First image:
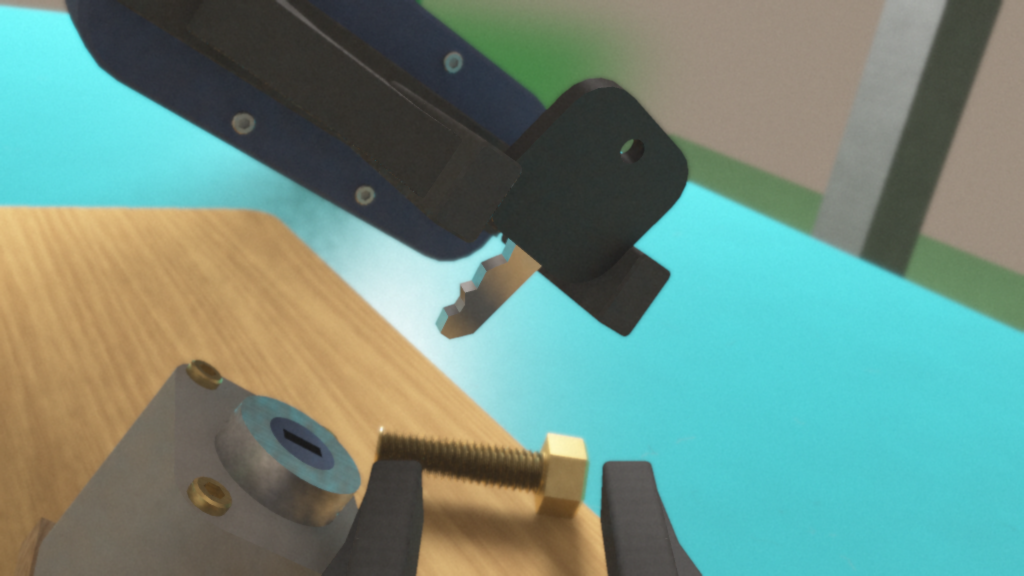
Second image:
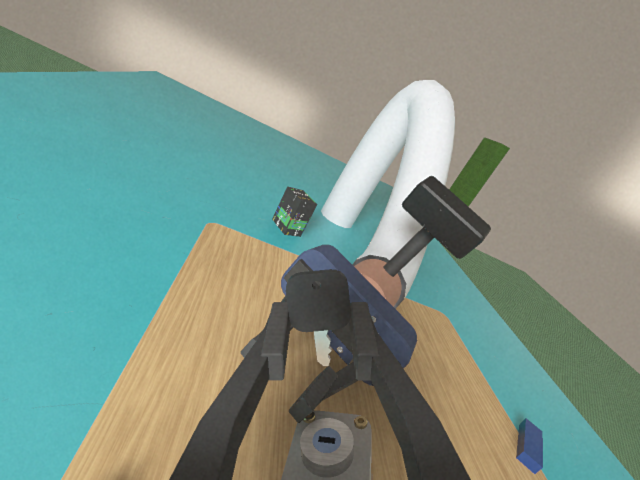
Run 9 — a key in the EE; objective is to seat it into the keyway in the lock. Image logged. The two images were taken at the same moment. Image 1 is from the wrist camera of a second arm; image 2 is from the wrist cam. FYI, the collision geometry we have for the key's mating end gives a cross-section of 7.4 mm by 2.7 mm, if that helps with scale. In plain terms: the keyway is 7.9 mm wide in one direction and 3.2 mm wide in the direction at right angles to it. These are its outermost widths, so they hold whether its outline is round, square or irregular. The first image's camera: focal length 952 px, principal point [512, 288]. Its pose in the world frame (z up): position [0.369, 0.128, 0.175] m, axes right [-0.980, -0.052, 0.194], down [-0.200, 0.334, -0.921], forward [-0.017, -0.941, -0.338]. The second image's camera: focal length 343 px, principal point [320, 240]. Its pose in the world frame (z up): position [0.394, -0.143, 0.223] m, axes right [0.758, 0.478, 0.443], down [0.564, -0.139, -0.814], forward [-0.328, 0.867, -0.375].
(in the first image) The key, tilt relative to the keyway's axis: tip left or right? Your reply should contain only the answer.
left
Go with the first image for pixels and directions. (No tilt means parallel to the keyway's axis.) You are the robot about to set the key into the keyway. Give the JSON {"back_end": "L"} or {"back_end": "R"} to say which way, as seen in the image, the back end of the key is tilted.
{"back_end": "R"}
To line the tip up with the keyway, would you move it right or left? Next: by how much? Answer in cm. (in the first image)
0.6 cm left
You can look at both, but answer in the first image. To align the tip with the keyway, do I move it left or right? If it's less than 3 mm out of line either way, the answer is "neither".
left
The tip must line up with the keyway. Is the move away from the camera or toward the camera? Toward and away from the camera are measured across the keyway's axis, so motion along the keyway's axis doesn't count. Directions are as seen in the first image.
away
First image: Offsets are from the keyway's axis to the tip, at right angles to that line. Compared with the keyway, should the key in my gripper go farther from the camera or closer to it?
It should go farther from the camera.
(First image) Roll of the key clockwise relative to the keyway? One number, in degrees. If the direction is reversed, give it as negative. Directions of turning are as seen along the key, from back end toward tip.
-10.0
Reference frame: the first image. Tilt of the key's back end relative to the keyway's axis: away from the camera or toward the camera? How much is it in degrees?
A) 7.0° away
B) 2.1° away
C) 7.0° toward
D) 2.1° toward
D
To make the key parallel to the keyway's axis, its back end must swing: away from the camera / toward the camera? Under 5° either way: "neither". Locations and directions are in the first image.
neither
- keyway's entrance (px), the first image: [302, 443]
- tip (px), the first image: [442, 331]
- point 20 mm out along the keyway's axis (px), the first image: [373, 355]
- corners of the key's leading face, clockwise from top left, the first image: [434, 323], [444, 330], [449, 340], [440, 333]
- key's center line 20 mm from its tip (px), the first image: [531, 242]
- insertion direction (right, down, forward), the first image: [-0.63, 0.77, 0.12]
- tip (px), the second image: [325, 364]
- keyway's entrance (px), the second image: [326, 440]
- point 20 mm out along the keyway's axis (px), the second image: [325, 406]
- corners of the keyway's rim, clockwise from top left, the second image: [319, 436], [335, 438], [334, 444], [317, 442]
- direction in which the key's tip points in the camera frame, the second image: [0.11, 0.96, 0.24]
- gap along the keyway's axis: 3.3 cm
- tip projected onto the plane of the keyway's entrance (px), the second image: [328, 418]
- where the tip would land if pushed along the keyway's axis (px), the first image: [316, 486]
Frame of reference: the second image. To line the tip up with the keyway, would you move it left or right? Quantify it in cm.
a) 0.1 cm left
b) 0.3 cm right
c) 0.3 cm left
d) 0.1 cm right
a
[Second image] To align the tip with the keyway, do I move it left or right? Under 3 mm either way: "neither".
neither
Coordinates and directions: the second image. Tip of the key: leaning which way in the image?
Right
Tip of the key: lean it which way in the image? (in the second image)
Left
